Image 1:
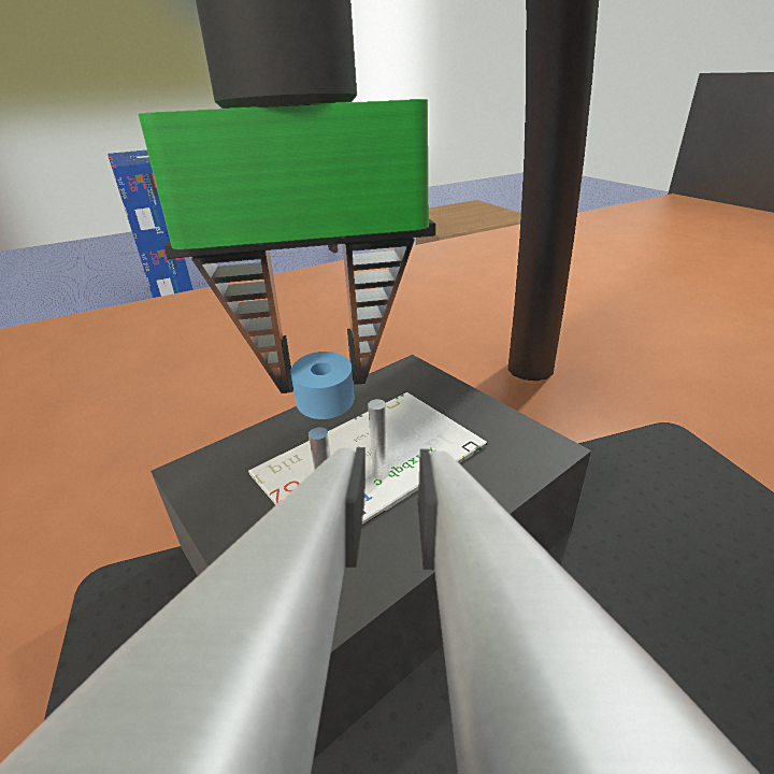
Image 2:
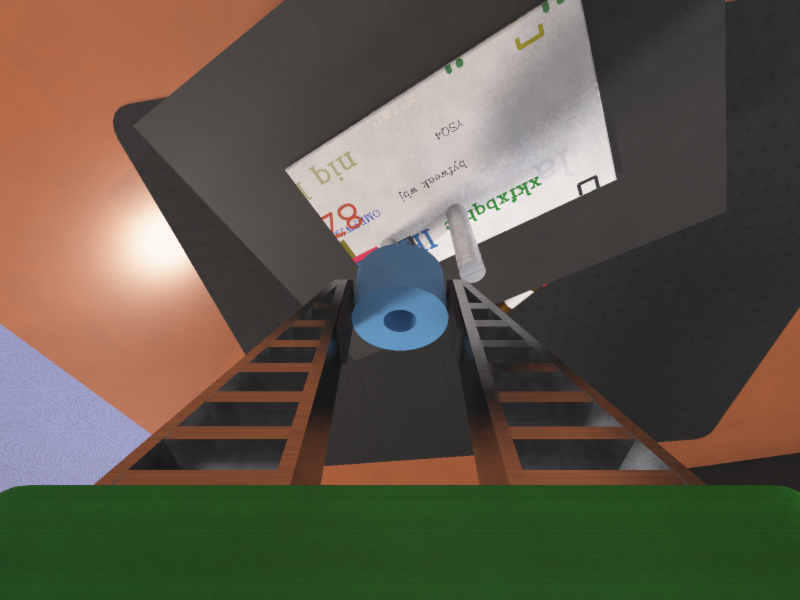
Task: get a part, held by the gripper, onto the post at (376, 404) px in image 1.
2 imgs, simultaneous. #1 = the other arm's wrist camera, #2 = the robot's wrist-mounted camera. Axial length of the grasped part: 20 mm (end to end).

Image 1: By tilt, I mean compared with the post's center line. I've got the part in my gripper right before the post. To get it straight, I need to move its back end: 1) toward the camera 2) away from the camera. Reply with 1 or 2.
2
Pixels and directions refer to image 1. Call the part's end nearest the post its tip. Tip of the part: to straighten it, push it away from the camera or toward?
Toward
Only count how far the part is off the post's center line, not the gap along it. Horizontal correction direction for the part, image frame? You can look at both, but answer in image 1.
right
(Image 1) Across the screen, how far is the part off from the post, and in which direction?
26.9 mm to the left
